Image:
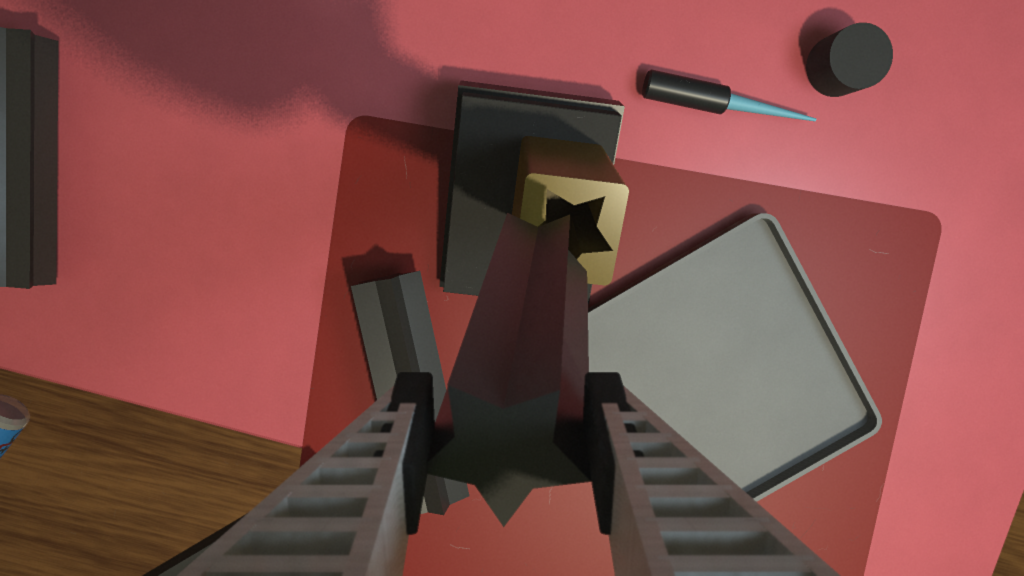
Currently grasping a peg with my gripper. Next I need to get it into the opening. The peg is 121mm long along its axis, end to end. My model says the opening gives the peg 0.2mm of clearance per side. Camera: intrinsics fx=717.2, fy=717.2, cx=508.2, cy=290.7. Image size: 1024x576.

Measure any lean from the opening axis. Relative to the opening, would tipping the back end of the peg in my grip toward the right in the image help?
Yes

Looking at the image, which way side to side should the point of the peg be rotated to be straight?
Left

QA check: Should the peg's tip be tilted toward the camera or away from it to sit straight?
The tip should be tilted 2° toward the camera.

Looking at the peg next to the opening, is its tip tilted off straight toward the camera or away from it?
Its tip is tilted off away from the camera.

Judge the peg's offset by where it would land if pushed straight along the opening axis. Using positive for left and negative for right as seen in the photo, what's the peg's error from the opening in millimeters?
+13 mm

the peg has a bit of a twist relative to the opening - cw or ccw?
ccw

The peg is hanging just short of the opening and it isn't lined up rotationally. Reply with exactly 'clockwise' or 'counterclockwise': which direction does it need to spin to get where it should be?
clockwise
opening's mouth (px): (569, 231)
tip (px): (537, 254)
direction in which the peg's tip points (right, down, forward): [0.09, -0.37, 0.92]
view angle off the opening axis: 18°
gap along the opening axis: 22 mm
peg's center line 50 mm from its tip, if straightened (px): (544, 312)
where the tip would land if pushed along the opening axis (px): (535, 234)
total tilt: 6°
